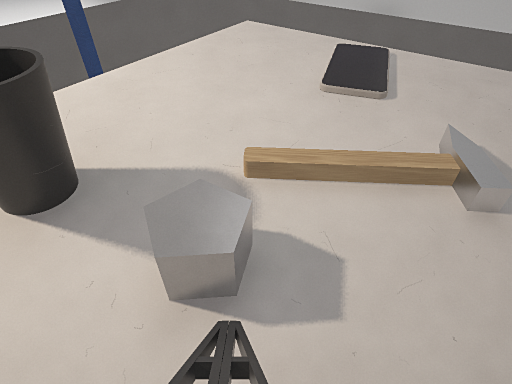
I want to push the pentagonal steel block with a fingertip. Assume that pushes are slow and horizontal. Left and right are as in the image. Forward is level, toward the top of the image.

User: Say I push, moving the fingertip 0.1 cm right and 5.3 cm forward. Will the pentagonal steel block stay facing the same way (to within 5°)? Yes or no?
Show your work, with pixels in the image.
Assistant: The push goes from (229, 325) to (238, 224).
In the image, it goes mostly up.
The center of mass is at (201, 239). Projected to the push's height, it's at (198, 223).
The push's line passes right of the center of mass.
Pushing up, right of the center of mass, turns it counterclockwise.
Answer: No
